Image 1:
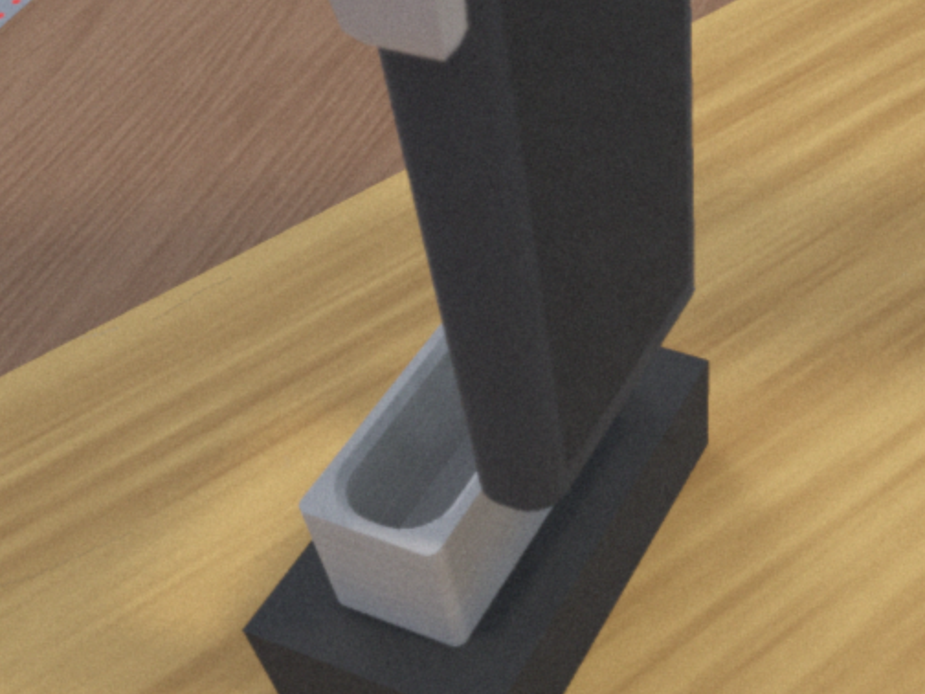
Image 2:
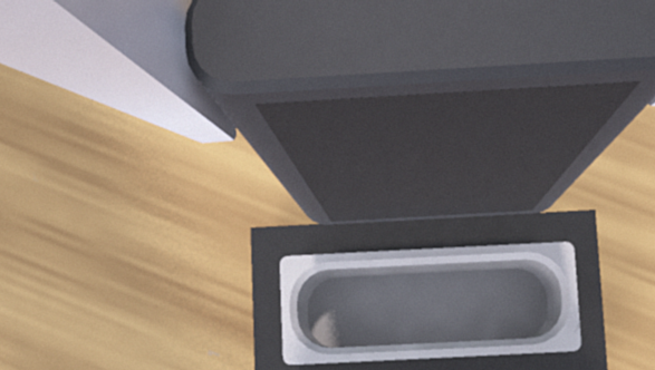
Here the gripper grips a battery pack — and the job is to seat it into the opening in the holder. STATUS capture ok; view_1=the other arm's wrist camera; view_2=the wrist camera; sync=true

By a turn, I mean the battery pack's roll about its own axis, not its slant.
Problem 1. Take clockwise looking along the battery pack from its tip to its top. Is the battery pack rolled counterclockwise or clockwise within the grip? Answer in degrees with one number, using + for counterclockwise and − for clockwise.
1
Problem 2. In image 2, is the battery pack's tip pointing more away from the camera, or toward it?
Away
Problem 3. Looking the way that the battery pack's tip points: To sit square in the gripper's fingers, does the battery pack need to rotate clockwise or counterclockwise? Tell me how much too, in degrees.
Counterclockwise, 1 deg
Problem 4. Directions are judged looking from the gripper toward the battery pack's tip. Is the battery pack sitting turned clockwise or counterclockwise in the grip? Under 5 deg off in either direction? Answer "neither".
neither
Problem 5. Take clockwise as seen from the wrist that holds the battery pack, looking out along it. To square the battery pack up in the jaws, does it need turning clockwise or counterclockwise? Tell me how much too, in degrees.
Counterclockwise, 1 deg
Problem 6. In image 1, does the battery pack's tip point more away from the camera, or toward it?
Away
